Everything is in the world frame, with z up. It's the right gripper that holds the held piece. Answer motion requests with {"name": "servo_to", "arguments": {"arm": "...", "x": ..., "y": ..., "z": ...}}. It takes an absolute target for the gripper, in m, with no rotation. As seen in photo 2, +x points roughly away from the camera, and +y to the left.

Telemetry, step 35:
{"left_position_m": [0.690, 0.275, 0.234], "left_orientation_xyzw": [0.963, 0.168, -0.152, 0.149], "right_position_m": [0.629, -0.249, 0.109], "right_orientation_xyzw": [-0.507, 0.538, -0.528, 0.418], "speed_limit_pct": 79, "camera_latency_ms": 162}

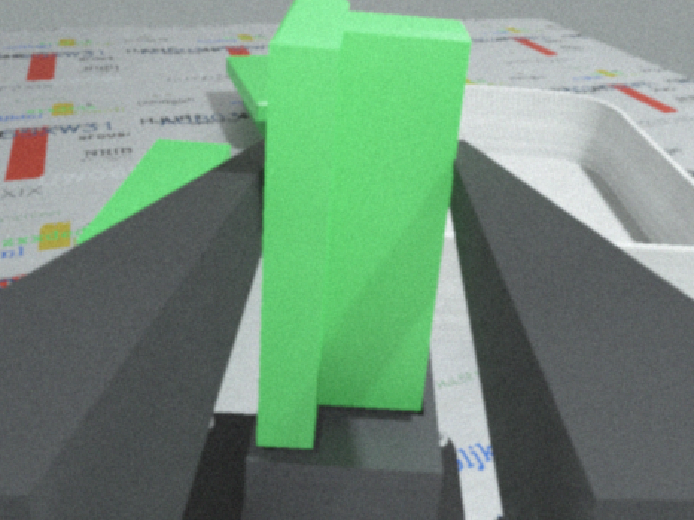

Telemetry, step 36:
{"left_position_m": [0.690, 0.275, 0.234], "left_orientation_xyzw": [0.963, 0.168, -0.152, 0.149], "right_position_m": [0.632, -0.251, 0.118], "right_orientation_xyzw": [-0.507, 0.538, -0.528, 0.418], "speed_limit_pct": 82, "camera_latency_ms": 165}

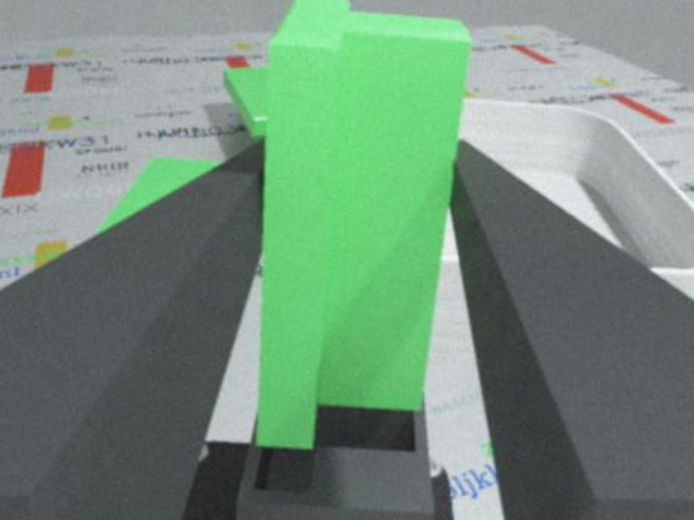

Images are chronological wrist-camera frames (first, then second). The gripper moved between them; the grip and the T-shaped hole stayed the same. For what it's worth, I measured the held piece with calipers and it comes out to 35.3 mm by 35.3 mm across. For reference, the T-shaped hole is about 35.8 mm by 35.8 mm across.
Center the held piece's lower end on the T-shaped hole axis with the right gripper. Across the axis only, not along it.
{"name": "servo_to", "arguments": {"arm": "right", "x": 0.632, "y": -0.251, "z": 0.118}}

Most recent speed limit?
82%
